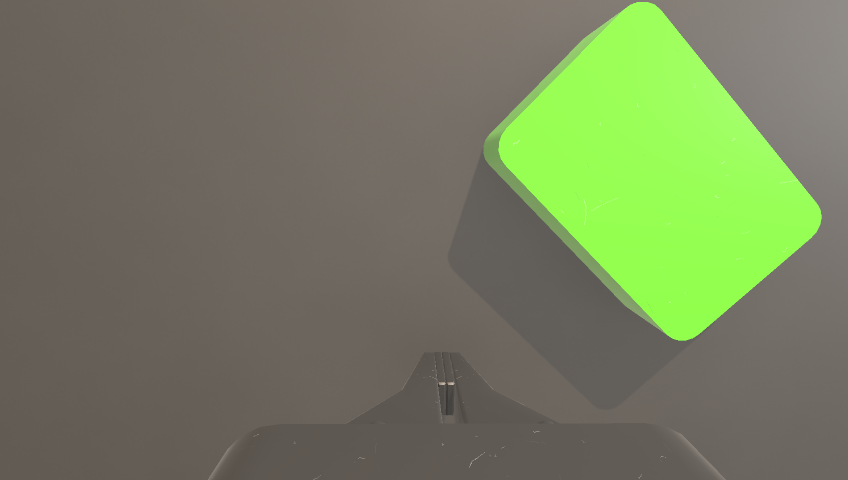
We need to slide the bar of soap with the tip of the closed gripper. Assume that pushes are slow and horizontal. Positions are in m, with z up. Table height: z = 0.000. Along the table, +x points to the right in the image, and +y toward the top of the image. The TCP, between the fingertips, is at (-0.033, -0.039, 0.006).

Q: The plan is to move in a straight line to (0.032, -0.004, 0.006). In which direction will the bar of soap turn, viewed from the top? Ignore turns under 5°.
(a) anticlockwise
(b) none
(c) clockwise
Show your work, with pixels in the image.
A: The push goes from (441, 365) to (637, 266).
In the image, it goes mostly right.
The center of mass is at (639, 182). Projected to the push's height, it's at (629, 181).
The push's line passes below the center of mass.
Pushing right, below the center of mass, turns it counterclockwise.
Answer: a
